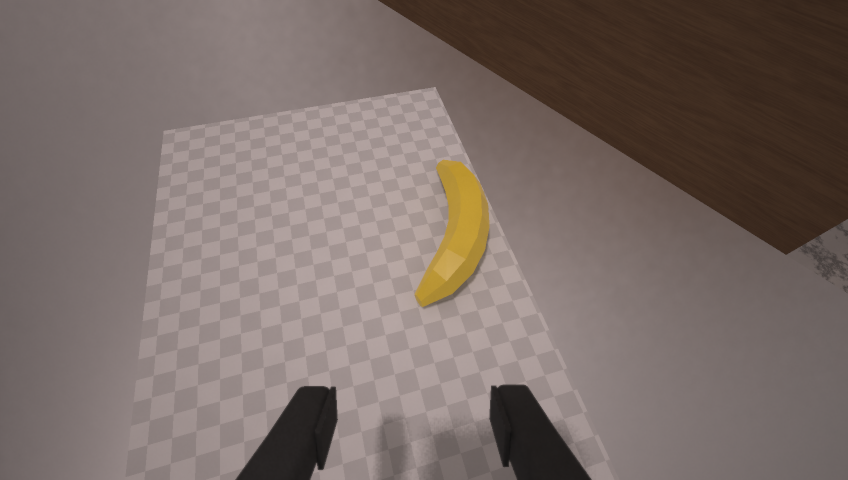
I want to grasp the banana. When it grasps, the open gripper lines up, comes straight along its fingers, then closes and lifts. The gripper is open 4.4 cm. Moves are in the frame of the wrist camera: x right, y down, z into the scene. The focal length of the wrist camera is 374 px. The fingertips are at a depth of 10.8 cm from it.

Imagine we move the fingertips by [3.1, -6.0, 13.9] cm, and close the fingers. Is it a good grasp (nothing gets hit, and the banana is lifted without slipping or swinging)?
Yes.
